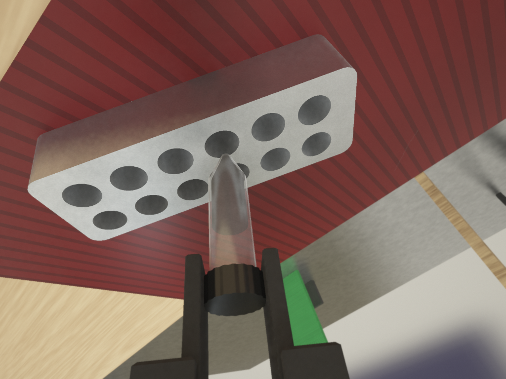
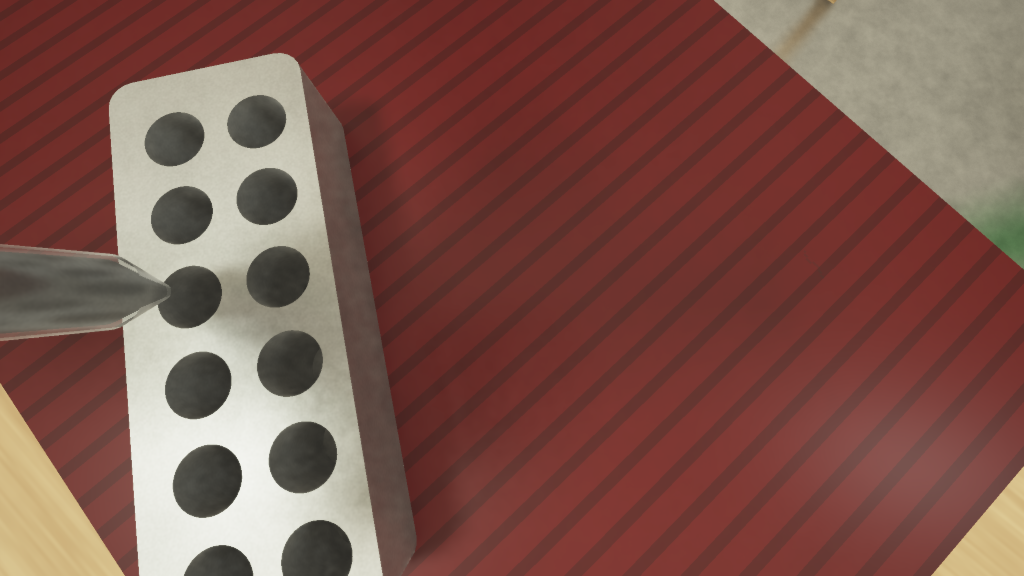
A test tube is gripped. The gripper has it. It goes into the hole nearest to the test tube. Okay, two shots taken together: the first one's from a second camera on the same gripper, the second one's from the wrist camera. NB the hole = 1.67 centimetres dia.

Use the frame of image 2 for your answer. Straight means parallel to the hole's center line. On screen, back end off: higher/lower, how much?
Lower, 11°
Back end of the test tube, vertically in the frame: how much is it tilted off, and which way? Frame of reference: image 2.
11°, down
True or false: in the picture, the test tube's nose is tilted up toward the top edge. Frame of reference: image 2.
True
